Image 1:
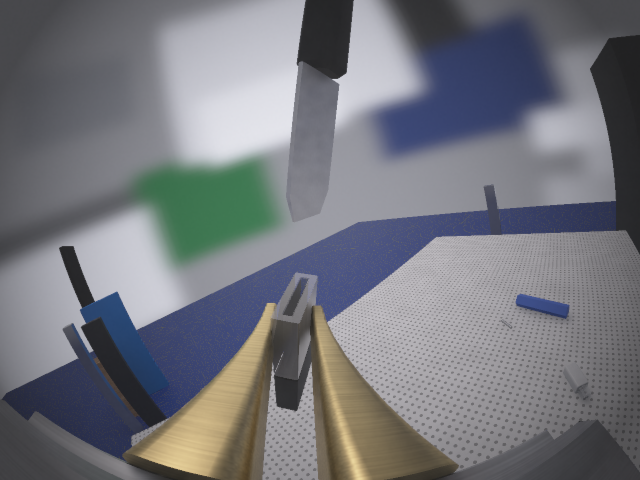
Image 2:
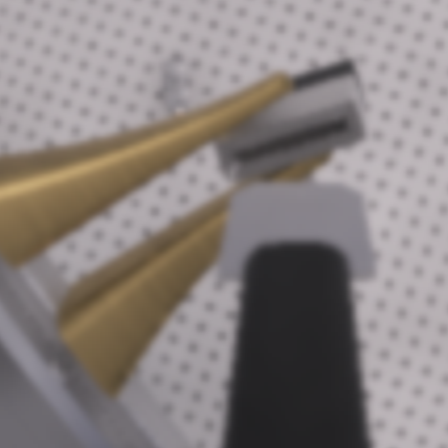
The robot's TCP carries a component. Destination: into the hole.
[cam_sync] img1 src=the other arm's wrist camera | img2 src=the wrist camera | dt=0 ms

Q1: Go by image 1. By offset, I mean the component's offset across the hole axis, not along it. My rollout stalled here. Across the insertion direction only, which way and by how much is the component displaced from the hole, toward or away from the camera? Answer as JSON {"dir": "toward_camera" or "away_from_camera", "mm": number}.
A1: {"dir": "away_from_camera", "mm": 1.9}
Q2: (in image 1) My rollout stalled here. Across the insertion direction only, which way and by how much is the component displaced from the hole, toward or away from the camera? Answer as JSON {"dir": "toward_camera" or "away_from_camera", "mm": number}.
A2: {"dir": "away_from_camera", "mm": 1.9}
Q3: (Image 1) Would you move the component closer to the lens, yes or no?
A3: Yes
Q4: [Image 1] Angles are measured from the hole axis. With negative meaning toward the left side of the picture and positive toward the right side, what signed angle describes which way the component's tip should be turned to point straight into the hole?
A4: +1.7°
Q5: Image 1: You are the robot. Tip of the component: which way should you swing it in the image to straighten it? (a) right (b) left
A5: a
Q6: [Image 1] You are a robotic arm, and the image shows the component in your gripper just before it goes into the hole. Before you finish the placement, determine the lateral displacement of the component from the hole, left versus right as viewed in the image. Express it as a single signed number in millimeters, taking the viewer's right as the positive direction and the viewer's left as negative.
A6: +2.3 mm
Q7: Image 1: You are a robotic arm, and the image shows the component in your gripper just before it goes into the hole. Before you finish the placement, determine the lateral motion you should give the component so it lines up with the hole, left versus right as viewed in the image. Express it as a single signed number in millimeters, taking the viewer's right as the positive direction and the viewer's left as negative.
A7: -2.3 mm
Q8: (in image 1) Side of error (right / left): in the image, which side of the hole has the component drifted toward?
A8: Right
